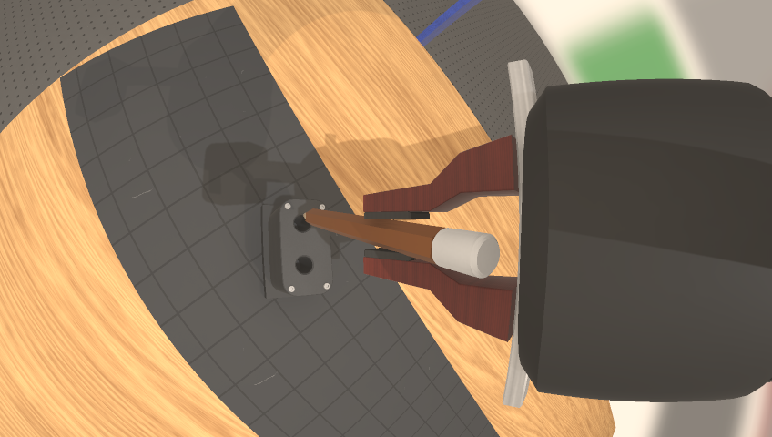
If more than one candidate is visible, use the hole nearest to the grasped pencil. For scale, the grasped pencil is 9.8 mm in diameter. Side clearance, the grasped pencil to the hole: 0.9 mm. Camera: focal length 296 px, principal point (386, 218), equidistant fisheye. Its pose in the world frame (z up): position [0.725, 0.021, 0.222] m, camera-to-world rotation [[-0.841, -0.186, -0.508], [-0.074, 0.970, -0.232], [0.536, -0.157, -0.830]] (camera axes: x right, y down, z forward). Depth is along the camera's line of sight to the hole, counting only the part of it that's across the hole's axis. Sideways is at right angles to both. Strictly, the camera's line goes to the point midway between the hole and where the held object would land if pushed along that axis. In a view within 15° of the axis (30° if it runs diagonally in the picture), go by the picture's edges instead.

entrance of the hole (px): (302, 223)
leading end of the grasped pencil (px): (303, 214)
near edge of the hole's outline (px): (295, 227)
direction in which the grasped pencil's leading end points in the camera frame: [-0.51, -0.07, 0.86]
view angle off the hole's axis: 19 degrees
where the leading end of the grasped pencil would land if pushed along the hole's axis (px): (299, 217)
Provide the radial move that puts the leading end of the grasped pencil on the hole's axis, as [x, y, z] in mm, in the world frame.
[-2.9, 3.3, 0.0]
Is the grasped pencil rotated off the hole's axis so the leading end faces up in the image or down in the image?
up
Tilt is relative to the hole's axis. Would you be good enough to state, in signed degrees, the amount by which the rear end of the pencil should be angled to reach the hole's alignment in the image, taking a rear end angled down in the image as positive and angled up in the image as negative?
-11°
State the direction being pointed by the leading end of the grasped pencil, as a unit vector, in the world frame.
[0.01, -0.23, -0.97]
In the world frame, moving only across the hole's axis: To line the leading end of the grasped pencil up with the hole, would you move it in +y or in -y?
+y
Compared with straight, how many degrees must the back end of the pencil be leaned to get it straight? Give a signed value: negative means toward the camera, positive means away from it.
+8°
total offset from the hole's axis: 4.4 mm
